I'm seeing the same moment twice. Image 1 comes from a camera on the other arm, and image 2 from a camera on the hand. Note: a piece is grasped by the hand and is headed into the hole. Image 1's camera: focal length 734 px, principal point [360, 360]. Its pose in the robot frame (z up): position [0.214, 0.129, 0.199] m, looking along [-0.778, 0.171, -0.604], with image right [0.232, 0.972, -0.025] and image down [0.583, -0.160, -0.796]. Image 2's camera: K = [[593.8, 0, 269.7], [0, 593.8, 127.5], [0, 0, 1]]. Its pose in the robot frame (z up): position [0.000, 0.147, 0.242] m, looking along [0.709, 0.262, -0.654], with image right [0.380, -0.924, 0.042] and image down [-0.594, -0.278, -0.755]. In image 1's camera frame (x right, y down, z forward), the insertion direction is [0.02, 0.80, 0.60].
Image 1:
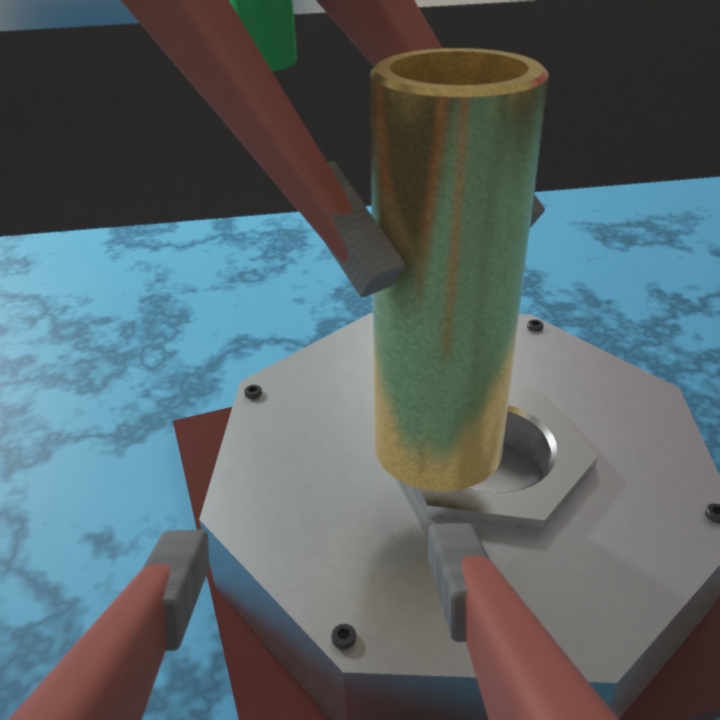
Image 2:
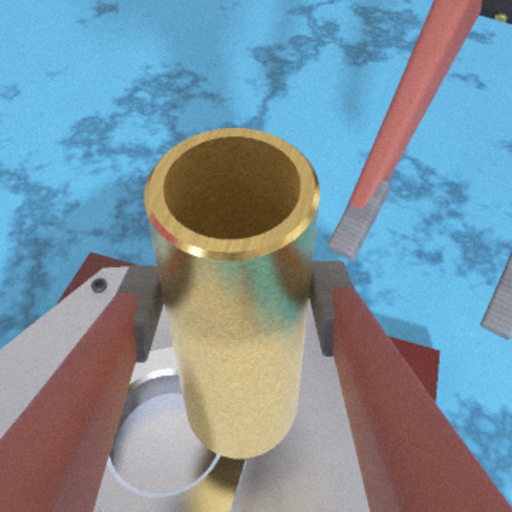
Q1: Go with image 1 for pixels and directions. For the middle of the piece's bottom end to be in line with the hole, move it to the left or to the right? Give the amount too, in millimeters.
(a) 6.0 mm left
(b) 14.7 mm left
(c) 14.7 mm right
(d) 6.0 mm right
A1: c
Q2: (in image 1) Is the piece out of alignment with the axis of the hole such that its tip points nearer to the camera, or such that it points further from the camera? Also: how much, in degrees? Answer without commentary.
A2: 2° nearer
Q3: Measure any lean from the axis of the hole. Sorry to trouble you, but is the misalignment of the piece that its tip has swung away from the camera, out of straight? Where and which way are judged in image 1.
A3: No
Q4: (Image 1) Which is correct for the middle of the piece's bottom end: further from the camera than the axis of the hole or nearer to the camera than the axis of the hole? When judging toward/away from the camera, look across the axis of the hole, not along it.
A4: nearer
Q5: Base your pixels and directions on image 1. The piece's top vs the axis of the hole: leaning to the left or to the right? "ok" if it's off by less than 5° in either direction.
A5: ok
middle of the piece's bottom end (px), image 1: [437, 445]
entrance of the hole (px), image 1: [490, 444]
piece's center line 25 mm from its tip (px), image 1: [441, 371]
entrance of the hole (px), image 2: [165, 428]
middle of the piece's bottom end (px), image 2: [241, 397]
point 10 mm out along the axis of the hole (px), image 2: [163, 414]
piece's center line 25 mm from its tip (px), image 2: [240, 359]
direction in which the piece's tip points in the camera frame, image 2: [-0.01, 0.74, 0.68]
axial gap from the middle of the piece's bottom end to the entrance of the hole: 15.6 mm
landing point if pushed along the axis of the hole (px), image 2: [241, 419]
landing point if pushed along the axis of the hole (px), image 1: [435, 485]
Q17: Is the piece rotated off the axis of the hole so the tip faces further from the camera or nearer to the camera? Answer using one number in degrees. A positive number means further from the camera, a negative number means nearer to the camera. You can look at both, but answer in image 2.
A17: +1
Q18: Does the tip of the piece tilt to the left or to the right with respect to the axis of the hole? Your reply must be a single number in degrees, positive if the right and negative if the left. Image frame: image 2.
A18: +2
